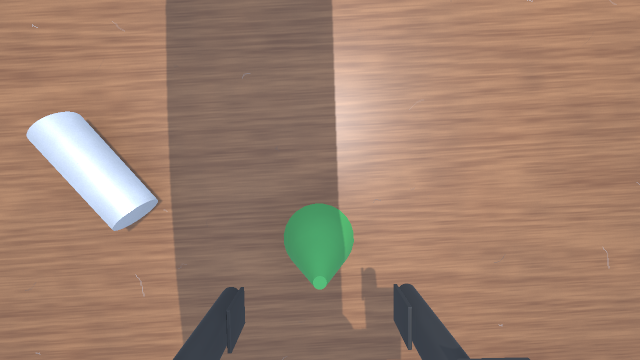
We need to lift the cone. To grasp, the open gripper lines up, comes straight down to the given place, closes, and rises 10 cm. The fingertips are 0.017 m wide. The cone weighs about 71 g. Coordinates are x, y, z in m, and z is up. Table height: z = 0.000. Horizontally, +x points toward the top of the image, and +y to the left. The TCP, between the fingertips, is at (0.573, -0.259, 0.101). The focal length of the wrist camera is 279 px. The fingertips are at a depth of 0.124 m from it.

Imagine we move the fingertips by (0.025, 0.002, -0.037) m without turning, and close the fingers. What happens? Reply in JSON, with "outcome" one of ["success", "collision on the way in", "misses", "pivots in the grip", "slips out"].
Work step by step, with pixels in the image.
Open fingertips: (258, 229) and (373, 227)
Their height above the table: 0.063 m
Way in: clear.
Between the pads: nothing. They close 0.005 m to the side of it.
Answer: {"outcome": "misses"}

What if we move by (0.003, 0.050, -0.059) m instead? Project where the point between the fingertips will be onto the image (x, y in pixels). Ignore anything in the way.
(241, 253)

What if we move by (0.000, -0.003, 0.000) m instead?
(326, 303)

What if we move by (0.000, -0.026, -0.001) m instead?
(377, 302)

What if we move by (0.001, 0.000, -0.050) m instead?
(318, 262)

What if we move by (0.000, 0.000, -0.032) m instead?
(318, 274)

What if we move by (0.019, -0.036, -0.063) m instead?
(371, 228)

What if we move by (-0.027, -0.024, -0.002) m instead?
(372, 357)

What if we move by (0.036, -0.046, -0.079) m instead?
(381, 199)
